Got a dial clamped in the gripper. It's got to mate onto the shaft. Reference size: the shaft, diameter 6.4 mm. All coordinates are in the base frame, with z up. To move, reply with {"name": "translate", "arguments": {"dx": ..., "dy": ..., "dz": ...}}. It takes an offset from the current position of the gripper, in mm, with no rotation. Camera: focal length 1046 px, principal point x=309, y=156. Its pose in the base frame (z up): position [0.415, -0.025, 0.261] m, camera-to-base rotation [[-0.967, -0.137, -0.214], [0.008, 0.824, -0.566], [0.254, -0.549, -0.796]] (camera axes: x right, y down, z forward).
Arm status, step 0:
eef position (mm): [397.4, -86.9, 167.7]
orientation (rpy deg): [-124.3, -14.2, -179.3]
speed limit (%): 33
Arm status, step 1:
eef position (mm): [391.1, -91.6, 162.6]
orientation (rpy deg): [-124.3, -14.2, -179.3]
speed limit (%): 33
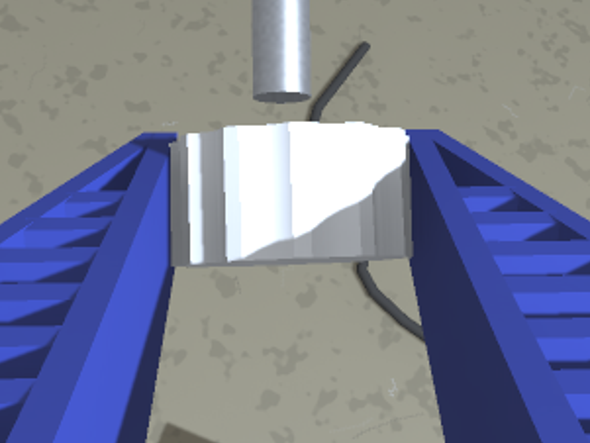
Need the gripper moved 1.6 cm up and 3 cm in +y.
{"name": "translate", "arguments": {"dx": 0.0, "dy": 30.0, "dz": 16.0}}
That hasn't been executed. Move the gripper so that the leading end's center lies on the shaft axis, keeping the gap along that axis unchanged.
{"name": "translate", "arguments": {"dx": 1.0, "dy": 0.5, "dz": 0.8}}
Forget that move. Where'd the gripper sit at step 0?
[397.4, -86.9, 167.7]
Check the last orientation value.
[-124.3, -14.2, -179.3]
